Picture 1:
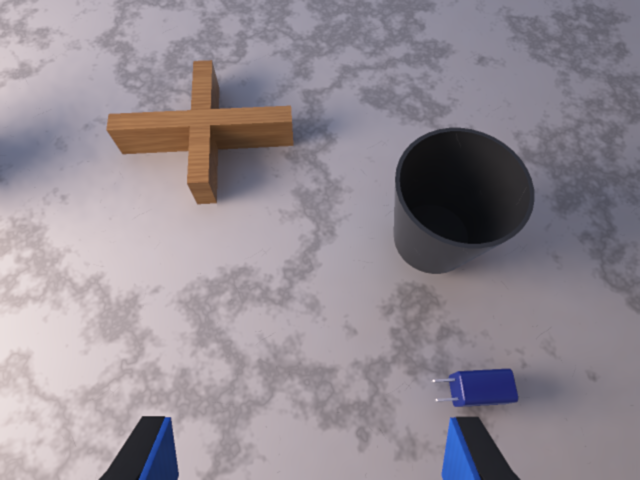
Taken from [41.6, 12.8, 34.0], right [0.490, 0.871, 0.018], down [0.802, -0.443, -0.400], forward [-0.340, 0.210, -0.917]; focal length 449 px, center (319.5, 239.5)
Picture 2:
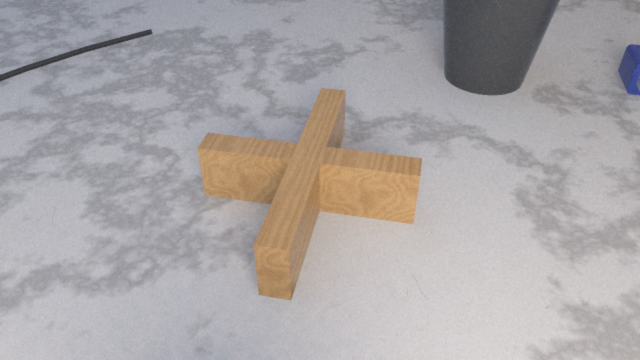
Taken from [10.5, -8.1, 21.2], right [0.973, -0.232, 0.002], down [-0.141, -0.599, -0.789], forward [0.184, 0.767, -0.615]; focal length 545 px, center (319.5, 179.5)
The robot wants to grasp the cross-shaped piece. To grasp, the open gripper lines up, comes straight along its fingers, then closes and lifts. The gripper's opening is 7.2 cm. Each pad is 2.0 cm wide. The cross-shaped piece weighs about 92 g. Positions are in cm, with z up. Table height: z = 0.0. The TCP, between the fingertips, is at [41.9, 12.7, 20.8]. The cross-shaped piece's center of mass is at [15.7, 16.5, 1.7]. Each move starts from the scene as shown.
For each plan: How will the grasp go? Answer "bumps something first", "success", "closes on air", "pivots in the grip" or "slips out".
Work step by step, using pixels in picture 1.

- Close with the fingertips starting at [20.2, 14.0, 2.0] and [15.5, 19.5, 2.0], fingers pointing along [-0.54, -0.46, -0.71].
Open fingertips: [197, 179] and [234, 113]
Their height above the table: 2.0 cm
Way in: a finger hits the cross-shaped piece at [266, 106].
Answer: bumps something first

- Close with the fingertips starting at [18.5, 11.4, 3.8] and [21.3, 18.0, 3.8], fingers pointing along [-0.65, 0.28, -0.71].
Open fingertips: [153, 165] and [245, 158]
Their height above the table: 3.8 cm
Way in: clear.
The fingers overlap it by 0.6 cm from their tips.
Width at the pads: 1.6 cm
Once gripped, the pads press on it head-on.
Weight: about 92 g
Center of mass: [204, 130]
The pads can hold that.
Answer: success

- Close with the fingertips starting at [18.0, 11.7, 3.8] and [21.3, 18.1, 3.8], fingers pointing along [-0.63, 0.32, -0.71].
Open fingertips: [155, 159] and [246, 157]
Their height above the table: 3.8 cm
Way in: clear.
The fingers overlap it by 0.6 cm from their tips.
Width at the pads: 1.6 cm
Once gripped, the pads press on it head-on.
Weight: about 92 g
Center of mass: [204, 130]
The pads can hold that.
Answer: success
